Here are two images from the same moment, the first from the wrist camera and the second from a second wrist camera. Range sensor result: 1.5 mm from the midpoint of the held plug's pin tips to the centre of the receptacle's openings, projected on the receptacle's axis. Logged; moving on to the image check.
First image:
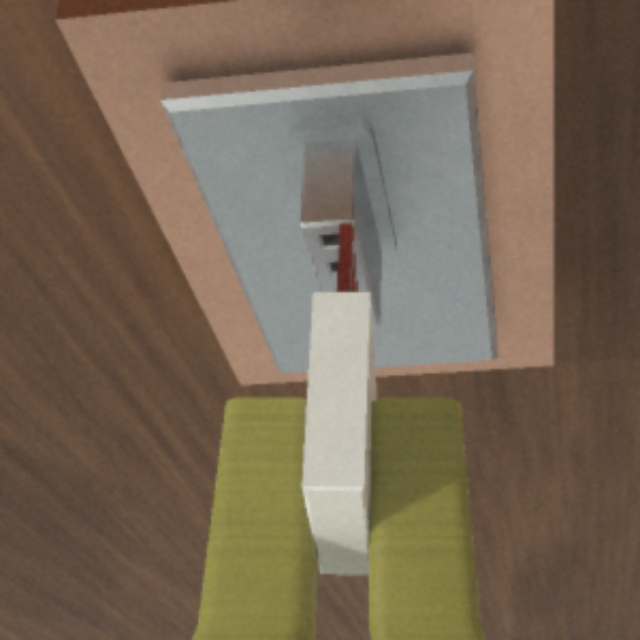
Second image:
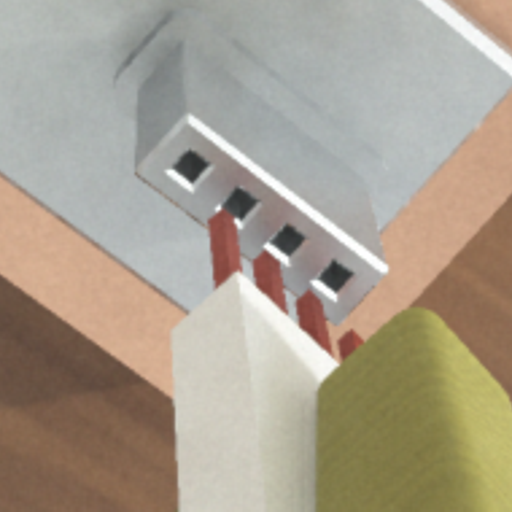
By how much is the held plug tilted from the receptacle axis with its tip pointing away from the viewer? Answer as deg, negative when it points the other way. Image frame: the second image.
-1.6
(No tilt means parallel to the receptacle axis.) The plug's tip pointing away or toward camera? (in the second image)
toward
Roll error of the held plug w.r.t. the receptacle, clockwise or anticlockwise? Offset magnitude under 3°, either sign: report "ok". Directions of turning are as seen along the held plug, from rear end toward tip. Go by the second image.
clockwise
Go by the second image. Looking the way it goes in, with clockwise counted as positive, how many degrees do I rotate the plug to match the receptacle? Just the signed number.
-6.5
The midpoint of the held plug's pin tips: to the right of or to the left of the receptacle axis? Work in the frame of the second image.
right
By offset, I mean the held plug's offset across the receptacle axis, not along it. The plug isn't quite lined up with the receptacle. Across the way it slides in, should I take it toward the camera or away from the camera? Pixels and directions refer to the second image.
toward
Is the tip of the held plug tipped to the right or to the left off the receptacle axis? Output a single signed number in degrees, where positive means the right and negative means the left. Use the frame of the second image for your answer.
-1.4
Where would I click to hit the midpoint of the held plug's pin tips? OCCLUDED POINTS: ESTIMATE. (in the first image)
[350, 270]
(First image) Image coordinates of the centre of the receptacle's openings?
[342, 281]
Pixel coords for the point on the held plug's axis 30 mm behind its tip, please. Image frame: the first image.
[342, 492]
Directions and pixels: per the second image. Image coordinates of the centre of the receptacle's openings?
[263, 225]
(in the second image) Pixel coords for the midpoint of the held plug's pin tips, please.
[287, 281]
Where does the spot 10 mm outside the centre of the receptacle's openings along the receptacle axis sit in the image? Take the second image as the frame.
[274, 312]
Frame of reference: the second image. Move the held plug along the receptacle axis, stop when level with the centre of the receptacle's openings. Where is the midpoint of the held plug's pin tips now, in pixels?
[285, 268]
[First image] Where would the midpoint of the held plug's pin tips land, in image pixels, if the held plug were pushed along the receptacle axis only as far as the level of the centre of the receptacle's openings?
[351, 260]
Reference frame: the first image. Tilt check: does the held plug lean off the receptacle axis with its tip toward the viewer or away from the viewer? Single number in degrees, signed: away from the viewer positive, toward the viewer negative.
2.1
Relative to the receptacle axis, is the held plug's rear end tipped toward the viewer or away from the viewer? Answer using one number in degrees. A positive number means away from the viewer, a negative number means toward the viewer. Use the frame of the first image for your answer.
-2.1
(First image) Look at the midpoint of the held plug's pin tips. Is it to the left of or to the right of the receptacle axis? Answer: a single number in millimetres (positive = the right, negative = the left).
1
